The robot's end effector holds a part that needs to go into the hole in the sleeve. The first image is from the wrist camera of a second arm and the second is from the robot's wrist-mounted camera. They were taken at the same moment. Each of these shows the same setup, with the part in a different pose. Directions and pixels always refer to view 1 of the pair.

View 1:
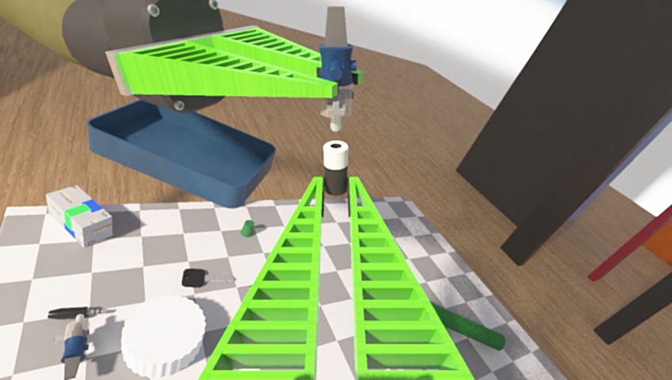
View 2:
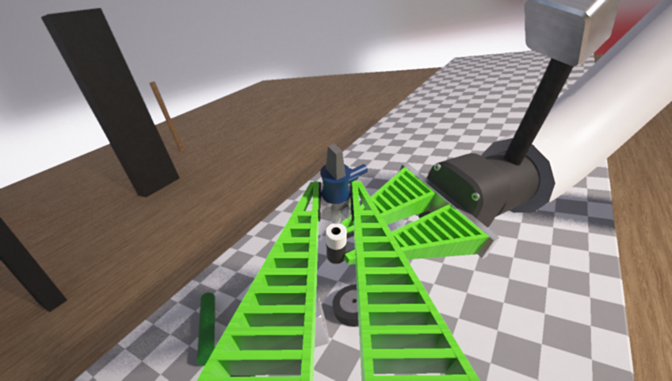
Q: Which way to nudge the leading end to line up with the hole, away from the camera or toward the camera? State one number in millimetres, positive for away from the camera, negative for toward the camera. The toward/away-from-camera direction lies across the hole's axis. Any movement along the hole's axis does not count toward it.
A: 0.0
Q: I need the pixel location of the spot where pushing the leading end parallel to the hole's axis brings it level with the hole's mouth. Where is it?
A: [336, 145]
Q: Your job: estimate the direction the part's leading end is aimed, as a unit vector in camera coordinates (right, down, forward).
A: [0.00, 0.83, 0.56]
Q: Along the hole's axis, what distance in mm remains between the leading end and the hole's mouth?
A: 8.1 mm

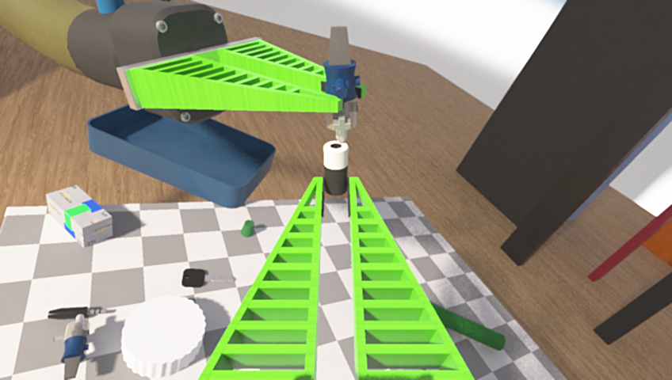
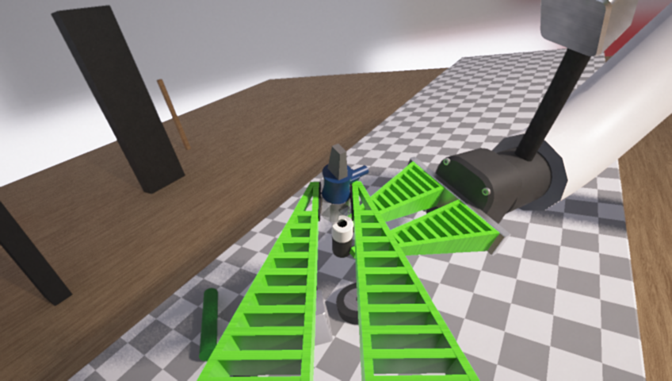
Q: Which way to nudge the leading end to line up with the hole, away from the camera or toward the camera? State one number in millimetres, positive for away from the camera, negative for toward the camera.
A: -3.5
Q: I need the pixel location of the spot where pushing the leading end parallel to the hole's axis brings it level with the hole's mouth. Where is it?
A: [341, 142]
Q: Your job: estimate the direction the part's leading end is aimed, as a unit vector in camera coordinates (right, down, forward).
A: [0.03, 0.80, 0.60]
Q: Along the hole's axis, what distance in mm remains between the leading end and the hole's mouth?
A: 1.3 mm

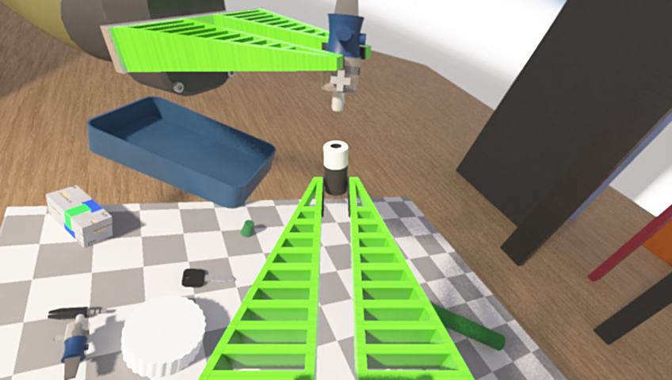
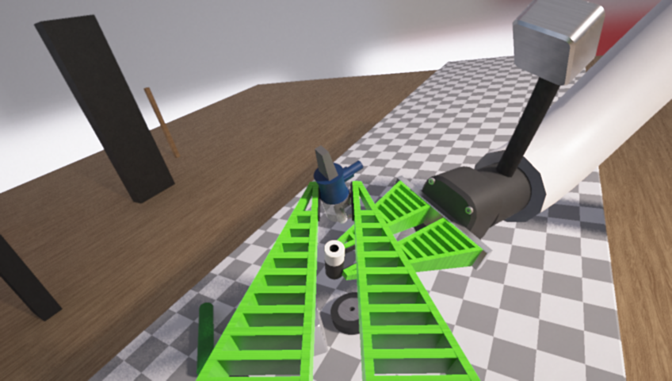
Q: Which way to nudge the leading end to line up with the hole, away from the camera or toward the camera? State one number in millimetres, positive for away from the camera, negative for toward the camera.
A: 6.0
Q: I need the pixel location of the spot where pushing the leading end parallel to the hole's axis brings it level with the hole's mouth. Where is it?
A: [337, 152]
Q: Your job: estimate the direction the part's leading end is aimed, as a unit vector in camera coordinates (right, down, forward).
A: [-0.09, 0.91, 0.41]
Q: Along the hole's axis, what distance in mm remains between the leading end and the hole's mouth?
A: 19.1 mm

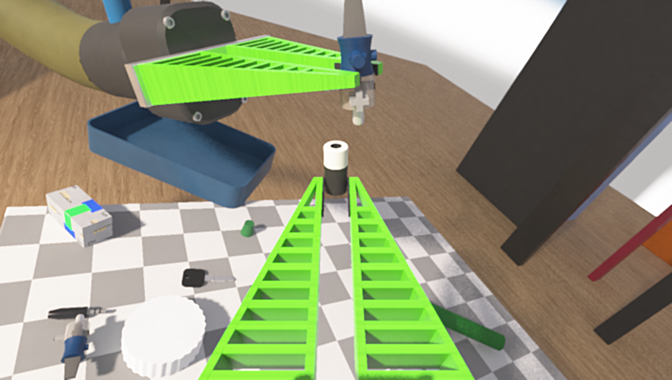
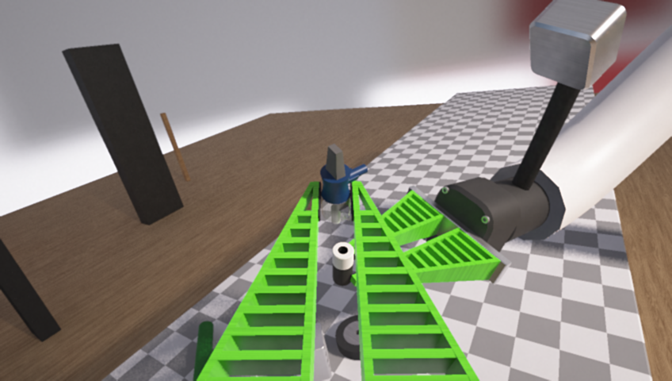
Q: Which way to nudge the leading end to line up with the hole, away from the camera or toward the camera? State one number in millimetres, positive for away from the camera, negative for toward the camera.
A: 1.6
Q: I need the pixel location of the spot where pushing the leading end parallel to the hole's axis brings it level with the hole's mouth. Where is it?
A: [357, 147]
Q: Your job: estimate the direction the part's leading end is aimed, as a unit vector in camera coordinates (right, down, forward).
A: [0.08, 0.86, 0.51]
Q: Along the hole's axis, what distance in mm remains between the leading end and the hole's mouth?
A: 11.6 mm
